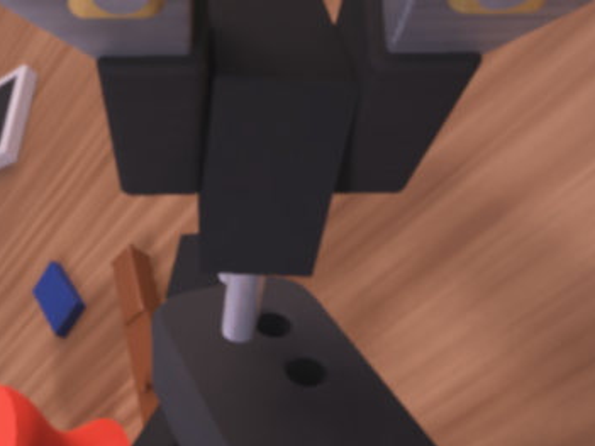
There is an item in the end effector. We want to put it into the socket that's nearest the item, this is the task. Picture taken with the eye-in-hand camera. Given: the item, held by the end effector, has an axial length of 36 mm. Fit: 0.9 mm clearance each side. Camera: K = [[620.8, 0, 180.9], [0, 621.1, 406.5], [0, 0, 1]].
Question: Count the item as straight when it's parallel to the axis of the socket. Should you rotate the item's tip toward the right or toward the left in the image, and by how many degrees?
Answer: Toward the right, 2°
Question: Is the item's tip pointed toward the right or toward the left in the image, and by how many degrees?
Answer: Toward the left, 2°
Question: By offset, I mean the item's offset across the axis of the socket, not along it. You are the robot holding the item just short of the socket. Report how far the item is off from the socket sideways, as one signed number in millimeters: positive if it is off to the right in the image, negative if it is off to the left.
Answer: -9 mm
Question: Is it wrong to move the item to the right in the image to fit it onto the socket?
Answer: No
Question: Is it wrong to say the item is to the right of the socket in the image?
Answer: Yes
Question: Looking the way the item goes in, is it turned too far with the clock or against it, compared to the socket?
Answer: With it
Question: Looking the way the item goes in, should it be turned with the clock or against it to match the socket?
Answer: Against it
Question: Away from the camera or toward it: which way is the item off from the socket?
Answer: toward
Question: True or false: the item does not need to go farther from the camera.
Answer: False
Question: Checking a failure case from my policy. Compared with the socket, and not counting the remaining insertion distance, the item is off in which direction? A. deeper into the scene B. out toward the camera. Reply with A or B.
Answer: B
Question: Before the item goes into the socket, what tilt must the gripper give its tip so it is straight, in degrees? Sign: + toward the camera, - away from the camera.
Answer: +2°
